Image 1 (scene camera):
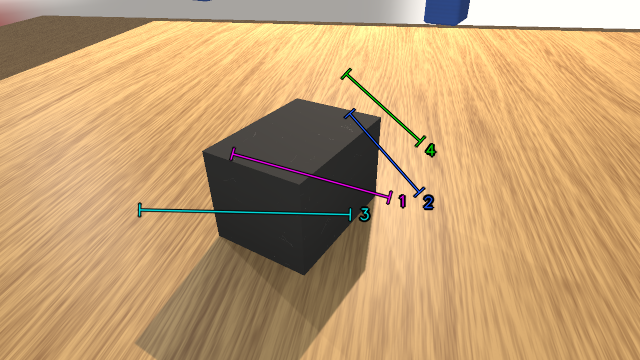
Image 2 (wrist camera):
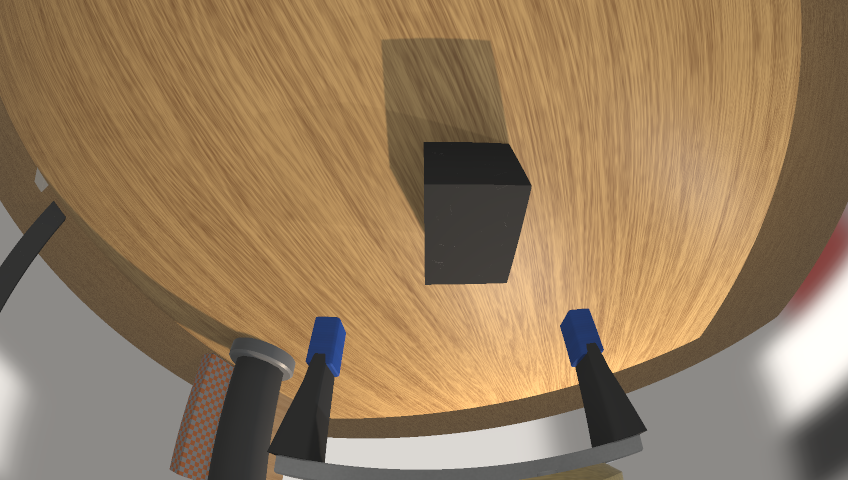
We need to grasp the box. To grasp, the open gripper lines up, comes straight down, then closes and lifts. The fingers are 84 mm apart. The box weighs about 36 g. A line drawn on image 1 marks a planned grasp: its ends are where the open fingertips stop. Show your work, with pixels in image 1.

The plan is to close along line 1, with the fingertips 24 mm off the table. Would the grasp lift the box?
Open fingertips: (232, 153) and (389, 197)
Way in: clear.
The fingers overlap it by 21 mm from their tips.
Width at the pads: 48 mm
Once gripped, the pads press on it head-on.
Weight: about 36 g
Center of mass: (300, 176), 1 mm horizontally from the middle of where it's gripped
The pads can hold that.
Answer: Yes.
